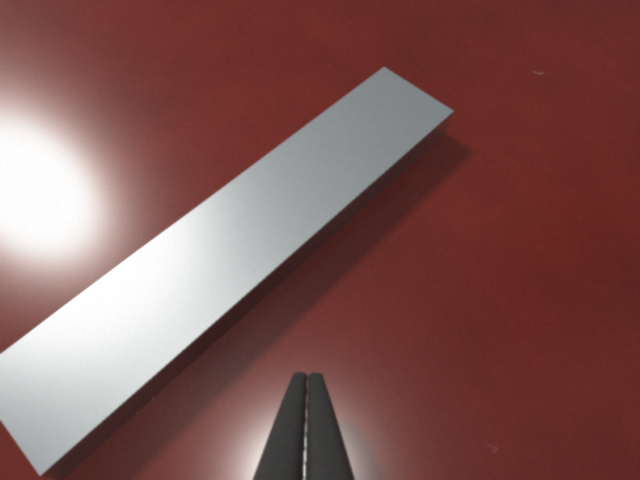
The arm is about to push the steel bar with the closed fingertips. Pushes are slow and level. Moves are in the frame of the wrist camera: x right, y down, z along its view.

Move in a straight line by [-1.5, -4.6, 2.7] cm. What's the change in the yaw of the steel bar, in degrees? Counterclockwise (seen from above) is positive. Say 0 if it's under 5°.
0

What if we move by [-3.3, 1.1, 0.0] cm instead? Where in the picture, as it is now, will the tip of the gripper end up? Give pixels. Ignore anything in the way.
[181, 437]

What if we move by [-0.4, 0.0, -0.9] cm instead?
[289, 406]
